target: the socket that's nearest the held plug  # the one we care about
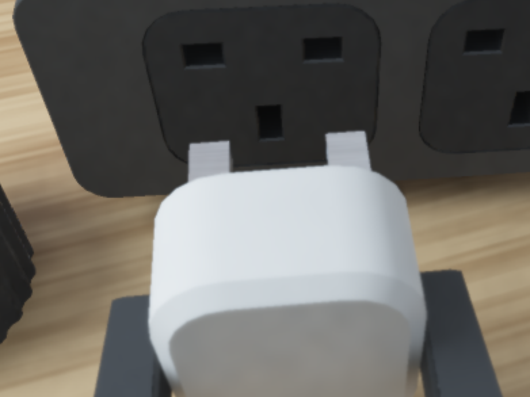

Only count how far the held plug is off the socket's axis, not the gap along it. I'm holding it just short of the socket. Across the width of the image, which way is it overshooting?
To the right.
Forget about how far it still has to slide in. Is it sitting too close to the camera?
Yes
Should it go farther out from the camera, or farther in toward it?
Farther out from the camera, 1.2 mm.
